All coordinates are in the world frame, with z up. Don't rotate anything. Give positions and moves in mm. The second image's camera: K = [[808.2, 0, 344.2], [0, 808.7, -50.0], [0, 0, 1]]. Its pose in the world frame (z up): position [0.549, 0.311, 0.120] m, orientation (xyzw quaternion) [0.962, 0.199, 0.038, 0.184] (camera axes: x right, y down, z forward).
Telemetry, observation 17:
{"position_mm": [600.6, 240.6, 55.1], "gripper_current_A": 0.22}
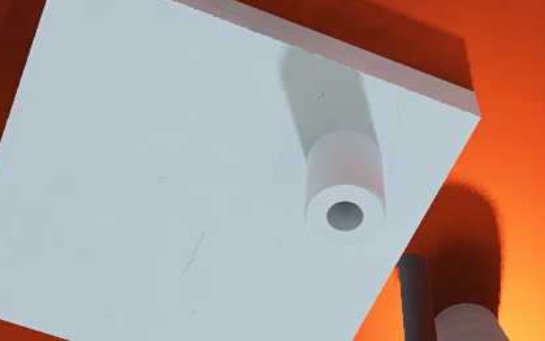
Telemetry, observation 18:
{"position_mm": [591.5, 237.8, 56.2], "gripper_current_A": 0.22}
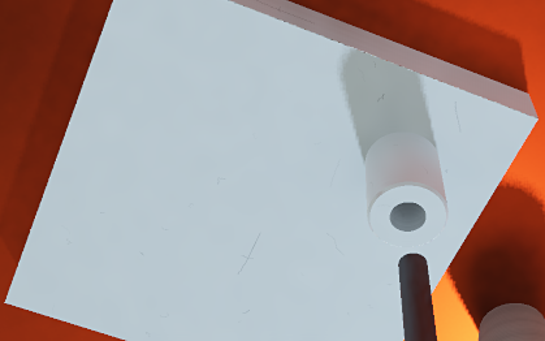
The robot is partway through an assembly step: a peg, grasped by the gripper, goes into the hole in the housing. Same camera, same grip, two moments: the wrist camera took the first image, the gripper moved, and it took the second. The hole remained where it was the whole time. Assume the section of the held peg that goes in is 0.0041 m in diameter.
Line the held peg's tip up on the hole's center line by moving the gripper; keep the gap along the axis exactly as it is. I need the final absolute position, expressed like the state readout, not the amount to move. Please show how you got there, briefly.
Now at [591.5, 237.8, 56.2]
Move by [-0.3, 0.5, 0.0]
x: 591.5 - 0.3 = 591.2
y: 237.8 + 0.5 = 238.3
z: 56.2 + 0.0 = 56.2
Answer: [591.2, 238.3, 56.2]

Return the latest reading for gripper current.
0.22 A

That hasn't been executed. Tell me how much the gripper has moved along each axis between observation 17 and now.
[-9.1, -2.8, 1.1]
